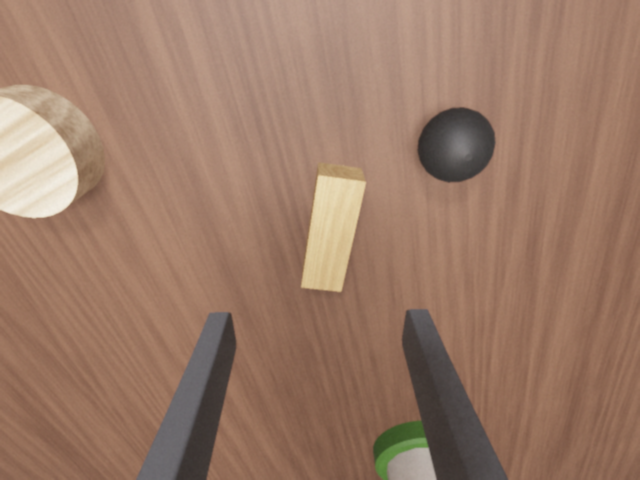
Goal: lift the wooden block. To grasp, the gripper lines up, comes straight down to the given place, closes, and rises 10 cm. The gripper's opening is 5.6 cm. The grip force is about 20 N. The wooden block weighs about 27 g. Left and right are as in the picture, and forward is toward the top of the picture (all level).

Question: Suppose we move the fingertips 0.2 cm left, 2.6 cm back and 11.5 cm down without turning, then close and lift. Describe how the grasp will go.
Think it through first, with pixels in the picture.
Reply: Open fingertips: [270, 228] and [357, 227]
Their height above the table: 0.5 cm
Way in: clear.
The fingers overlap it by 1.7 cm from their tips.
Width at the pads: 2.7 cm
Once gripped, the pads press on it head-on.
Weight: about 27 g
Center of mass: [330, 230], 0.2 cm horizontally from the middle of where it's gripped
The pads can hold that.
Answer: It's held firmly, and lifts cleanly.

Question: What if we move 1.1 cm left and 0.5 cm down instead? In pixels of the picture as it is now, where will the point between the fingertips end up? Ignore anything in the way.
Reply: [287, 317]

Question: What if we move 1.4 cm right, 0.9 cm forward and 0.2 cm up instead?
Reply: [362, 309]
